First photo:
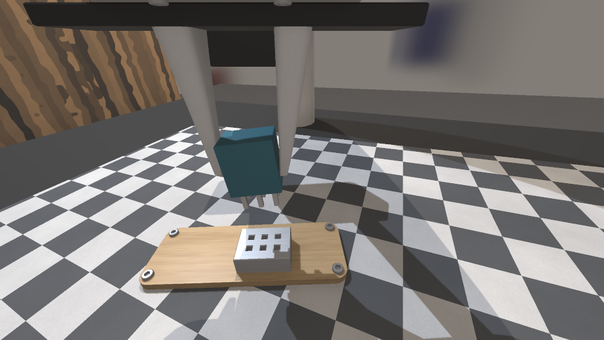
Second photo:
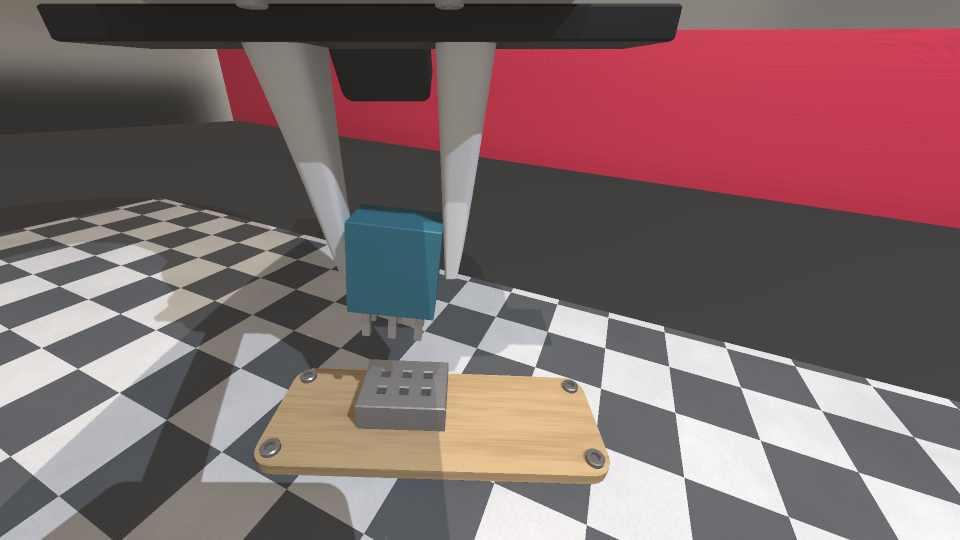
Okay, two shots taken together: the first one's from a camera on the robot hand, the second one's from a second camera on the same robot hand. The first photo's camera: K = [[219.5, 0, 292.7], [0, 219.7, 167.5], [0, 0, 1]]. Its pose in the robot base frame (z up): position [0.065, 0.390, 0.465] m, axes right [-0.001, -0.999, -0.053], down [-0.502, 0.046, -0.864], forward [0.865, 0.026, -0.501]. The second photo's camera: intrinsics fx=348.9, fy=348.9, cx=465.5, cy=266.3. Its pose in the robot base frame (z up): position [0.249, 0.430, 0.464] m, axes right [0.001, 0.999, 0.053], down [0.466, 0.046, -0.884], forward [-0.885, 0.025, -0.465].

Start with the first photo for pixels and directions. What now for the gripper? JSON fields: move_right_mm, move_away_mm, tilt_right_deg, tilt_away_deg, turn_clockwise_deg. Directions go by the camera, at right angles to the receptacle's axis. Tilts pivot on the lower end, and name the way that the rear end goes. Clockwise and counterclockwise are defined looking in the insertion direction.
{"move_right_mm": -2.9, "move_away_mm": -3.0, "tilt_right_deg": 4, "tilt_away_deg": 1, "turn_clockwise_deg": 0}

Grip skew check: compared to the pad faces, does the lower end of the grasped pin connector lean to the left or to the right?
right

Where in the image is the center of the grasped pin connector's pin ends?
(262, 200)

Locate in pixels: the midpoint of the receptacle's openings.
(263, 242)

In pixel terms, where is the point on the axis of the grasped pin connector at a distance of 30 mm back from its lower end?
(249, 151)

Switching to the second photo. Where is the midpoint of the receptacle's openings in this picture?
(405, 382)

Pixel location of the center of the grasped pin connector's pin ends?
(394, 328)

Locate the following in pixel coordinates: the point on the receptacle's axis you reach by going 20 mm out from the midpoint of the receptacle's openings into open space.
(403, 339)

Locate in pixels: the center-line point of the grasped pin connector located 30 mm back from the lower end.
(398, 243)

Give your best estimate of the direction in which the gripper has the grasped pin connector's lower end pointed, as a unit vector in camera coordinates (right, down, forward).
[-0.12, 0.89, 0.44]

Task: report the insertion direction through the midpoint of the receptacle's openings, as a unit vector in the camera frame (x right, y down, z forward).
[-0.05, 0.88, 0.47]

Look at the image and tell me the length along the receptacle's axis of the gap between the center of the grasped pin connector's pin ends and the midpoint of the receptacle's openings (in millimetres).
28 mm

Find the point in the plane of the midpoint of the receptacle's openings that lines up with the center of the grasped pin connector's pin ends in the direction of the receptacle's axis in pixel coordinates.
(397, 389)

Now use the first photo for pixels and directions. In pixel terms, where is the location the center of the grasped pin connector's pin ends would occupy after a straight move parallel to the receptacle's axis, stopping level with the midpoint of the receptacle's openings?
(268, 237)

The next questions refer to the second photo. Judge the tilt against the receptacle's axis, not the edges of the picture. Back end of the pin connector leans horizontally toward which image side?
Right

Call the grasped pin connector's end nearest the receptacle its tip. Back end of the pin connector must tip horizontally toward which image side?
Left
